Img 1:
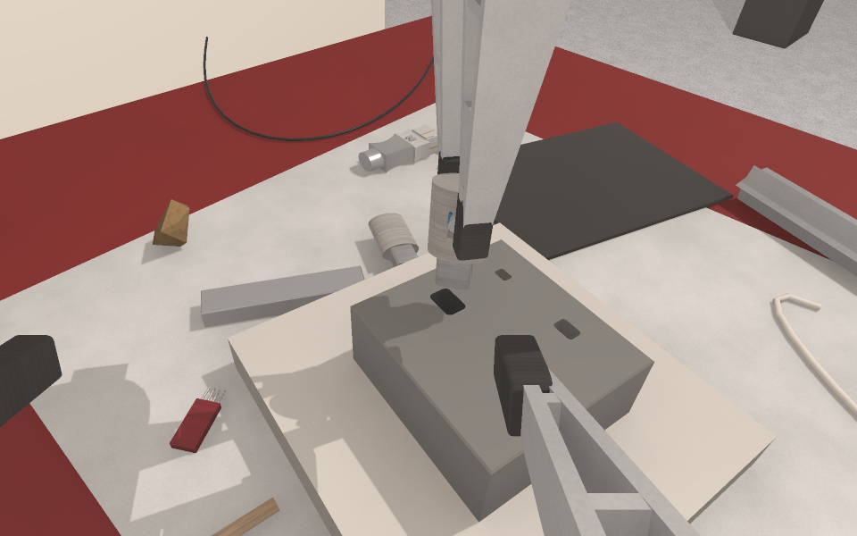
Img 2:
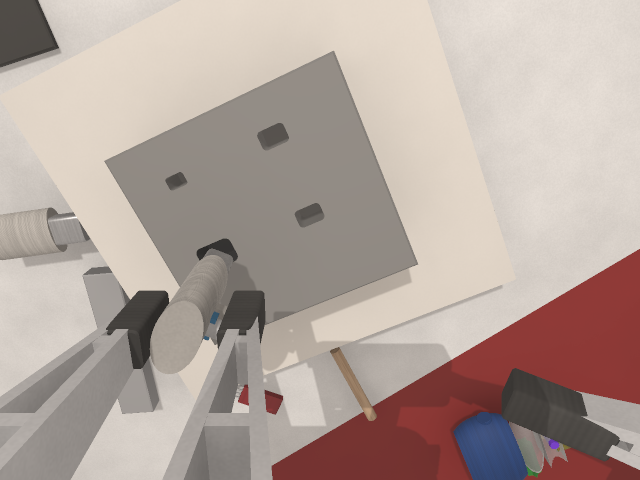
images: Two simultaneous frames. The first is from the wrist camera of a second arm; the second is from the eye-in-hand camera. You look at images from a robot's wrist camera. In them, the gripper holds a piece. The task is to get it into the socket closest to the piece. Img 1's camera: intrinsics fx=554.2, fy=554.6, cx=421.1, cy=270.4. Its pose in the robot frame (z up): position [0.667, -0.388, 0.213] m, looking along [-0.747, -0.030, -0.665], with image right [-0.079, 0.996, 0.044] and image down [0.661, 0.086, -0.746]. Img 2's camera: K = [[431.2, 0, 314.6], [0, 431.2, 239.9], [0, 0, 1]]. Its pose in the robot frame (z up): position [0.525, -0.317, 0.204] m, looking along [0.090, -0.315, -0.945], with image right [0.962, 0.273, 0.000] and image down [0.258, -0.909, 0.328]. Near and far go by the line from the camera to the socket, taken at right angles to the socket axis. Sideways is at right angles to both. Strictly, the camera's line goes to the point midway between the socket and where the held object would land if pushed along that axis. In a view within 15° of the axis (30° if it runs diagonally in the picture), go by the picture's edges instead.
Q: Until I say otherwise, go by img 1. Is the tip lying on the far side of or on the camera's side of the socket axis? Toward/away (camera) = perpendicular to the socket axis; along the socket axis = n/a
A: Camera's side

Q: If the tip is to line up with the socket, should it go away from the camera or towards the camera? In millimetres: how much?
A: Away, 2.3 mm

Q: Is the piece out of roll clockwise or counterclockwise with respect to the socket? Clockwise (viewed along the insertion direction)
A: Counterclockwise

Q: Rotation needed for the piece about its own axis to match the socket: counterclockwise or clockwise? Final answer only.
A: Clockwise
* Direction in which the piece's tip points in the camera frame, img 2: [0.00, -0.33, 0.94]

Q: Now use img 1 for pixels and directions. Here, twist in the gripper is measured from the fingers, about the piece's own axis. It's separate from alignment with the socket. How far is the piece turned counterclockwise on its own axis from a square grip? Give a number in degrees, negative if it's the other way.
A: -23
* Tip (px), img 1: x=453, y=280
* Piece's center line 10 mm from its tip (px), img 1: x=455, y=260
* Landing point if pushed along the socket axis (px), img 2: x=223, y=253

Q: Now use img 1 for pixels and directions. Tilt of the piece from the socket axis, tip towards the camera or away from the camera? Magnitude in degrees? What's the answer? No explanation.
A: 0 degrees
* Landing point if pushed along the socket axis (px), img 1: x=450, y=305
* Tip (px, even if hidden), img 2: x=215, y=268
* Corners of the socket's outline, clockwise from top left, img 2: x=194, y=251, x=227, y=236, x=239, y=258, x=206, y=273
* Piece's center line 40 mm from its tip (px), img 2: x=181, y=329

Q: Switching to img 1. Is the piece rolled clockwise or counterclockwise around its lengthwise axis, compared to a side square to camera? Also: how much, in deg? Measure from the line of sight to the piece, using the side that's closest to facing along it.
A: Clockwise, 5 degrees
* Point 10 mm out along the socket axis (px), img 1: x=449, y=283
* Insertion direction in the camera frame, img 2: [0.00, -0.33, 0.94]
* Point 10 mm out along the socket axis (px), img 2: x=211, y=265
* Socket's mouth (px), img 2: x=217, y=255
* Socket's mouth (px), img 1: x=447, y=301

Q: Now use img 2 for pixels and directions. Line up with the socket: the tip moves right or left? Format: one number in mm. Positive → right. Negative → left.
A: -1.9
